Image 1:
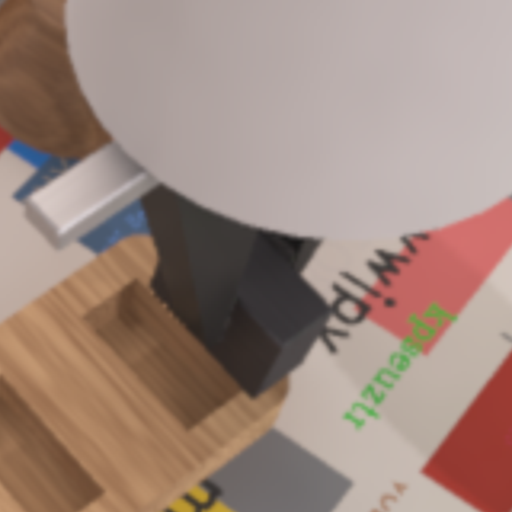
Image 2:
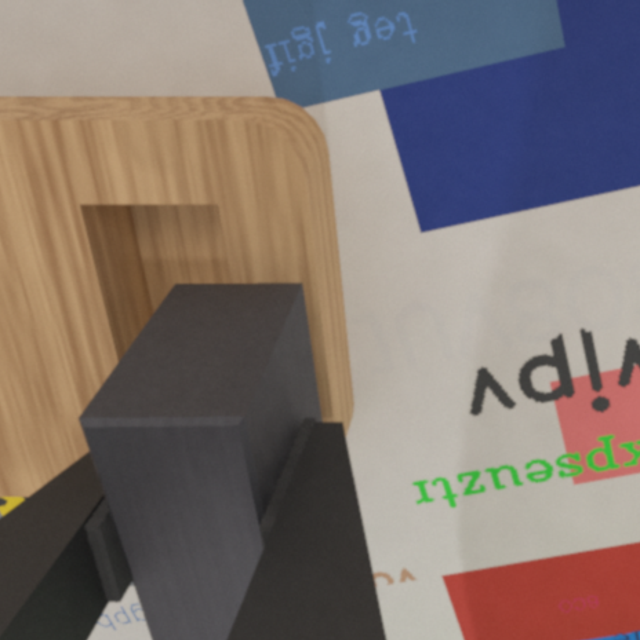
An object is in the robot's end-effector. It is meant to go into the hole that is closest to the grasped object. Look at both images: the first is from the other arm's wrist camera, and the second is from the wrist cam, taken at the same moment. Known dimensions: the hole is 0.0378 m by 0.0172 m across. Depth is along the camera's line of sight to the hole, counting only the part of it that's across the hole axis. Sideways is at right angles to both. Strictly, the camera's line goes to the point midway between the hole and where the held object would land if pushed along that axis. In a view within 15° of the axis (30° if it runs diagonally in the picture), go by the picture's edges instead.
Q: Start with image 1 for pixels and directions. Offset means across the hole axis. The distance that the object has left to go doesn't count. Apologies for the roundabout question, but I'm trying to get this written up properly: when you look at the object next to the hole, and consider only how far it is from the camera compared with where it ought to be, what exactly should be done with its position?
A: Move it closer to the camera

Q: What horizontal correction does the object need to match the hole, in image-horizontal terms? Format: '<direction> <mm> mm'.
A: left 12.1 mm

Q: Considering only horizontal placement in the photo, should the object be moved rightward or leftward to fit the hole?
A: It should be moved leftward.

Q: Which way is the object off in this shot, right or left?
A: It's off to the right.

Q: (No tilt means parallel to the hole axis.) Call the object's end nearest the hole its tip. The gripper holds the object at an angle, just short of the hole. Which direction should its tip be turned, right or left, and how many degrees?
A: Right, 4 degrees

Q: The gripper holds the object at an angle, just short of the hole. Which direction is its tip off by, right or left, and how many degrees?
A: Left, 4 degrees
